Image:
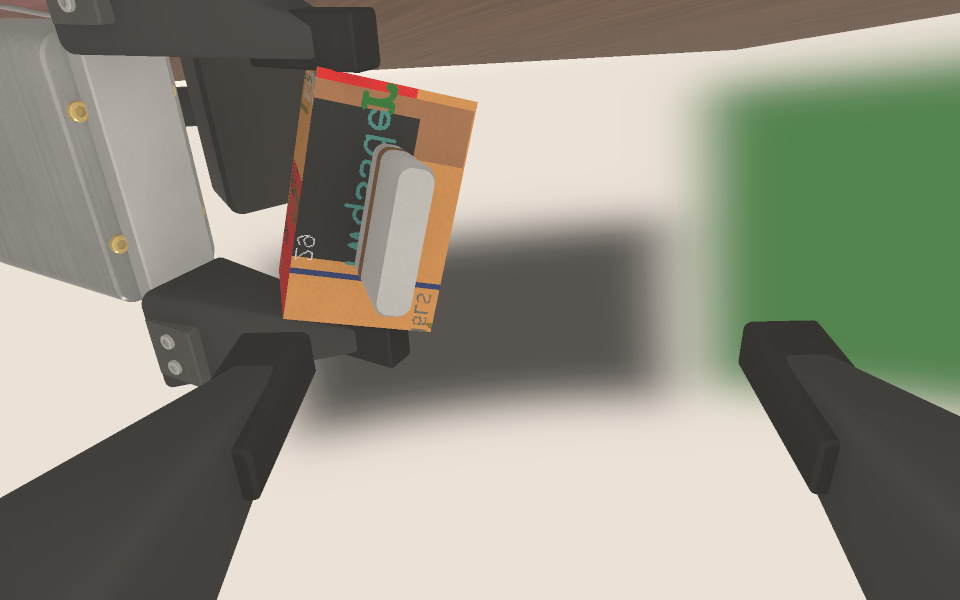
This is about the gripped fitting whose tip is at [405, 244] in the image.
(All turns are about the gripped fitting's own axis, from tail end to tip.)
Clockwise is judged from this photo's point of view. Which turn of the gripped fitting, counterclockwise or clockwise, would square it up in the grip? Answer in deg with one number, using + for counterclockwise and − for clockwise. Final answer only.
17.1
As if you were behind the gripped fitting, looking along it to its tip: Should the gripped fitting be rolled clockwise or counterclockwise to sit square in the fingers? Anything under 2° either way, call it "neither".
clockwise
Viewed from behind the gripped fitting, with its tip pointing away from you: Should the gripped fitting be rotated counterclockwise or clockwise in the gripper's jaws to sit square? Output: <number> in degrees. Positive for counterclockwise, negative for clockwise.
-17.1
